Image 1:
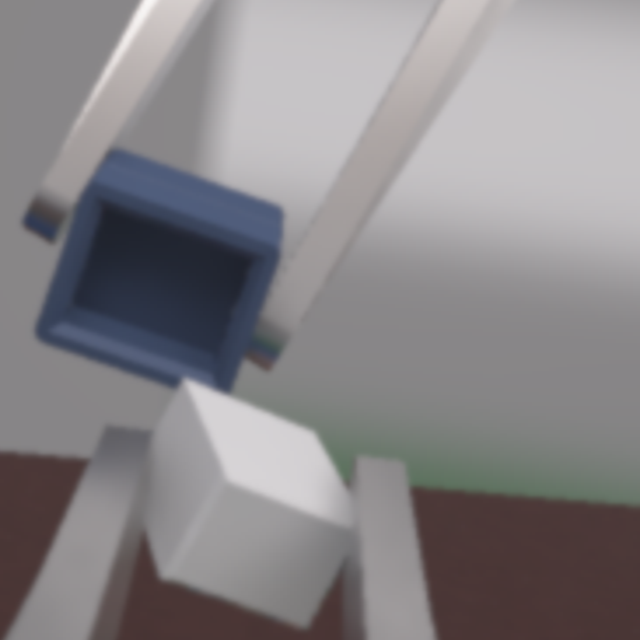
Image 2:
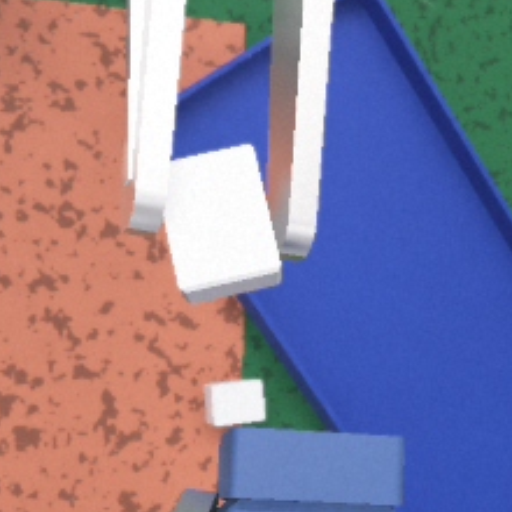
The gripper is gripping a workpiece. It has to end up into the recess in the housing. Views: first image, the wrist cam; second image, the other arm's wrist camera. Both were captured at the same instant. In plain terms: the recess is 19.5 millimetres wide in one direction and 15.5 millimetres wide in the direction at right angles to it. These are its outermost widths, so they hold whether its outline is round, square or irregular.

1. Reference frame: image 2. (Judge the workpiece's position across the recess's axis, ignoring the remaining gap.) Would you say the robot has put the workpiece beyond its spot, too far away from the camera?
Yes
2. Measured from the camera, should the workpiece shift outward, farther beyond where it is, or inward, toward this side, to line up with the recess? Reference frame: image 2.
Inward
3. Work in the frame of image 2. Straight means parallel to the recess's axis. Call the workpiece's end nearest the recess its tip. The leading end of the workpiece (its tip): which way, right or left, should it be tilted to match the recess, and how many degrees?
Left, 16°
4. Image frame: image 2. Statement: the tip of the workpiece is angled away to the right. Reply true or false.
true
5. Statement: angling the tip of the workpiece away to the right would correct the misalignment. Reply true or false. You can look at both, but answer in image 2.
false
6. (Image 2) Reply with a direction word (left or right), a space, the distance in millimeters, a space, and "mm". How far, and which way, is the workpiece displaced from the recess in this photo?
left 13.0 mm
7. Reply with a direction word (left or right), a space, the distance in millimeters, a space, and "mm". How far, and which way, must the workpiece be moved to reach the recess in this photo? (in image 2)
right 13.0 mm
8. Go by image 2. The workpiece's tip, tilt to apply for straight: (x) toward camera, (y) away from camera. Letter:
x
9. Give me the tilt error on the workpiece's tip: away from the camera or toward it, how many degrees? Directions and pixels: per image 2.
Away from the camera, 2°
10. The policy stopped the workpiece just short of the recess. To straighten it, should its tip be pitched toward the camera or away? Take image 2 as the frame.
Its tip should be pitched toward the camera.
